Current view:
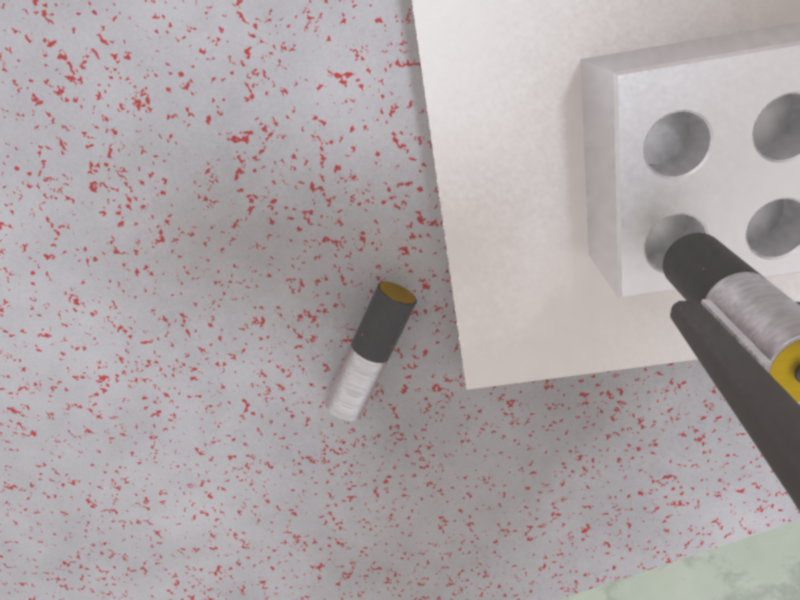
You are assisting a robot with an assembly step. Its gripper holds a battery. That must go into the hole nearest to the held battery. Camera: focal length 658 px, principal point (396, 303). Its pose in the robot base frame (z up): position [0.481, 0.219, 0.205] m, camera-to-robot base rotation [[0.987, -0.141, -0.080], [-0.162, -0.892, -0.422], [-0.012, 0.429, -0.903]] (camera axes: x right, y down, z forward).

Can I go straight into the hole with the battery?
Yes. It's lined up and straight, so guide it straight in.

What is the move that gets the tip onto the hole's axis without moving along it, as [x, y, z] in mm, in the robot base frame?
[0.3, -0.1, 0.0]

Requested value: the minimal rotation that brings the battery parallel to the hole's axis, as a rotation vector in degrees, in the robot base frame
[0, 0, 0]

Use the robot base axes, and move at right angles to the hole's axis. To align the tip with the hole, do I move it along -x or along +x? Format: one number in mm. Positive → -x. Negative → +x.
-0.3

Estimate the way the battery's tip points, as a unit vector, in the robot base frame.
[0.00, 0.00, -1.00]

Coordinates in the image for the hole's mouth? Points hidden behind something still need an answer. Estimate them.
(676, 244)

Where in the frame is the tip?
(692, 260)

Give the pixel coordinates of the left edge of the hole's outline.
(646, 244)

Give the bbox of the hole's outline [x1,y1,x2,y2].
[645, 215, 707, 272]

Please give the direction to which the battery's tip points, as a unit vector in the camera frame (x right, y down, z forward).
[0.01, -0.43, 0.90]

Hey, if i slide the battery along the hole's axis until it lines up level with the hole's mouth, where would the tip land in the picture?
(675, 244)

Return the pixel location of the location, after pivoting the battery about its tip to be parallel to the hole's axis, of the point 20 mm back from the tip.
(729, 295)
